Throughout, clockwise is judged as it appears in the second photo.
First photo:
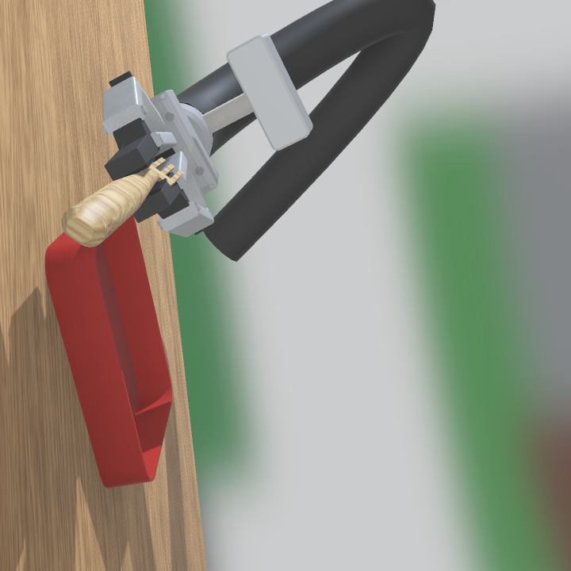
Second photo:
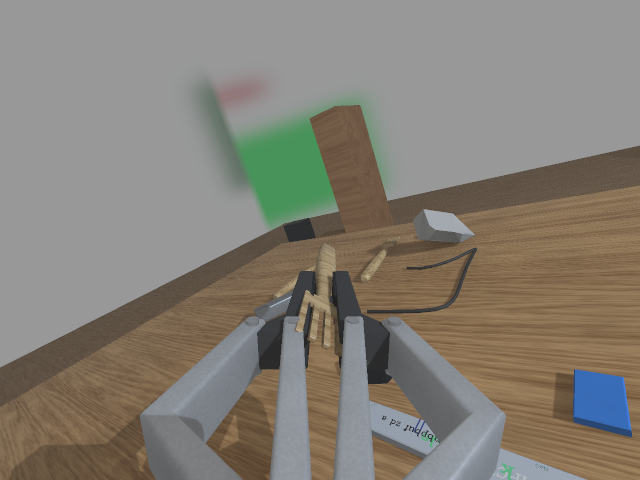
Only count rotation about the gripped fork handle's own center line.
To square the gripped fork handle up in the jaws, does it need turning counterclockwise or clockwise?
counterclockwise
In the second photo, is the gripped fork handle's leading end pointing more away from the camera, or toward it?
away
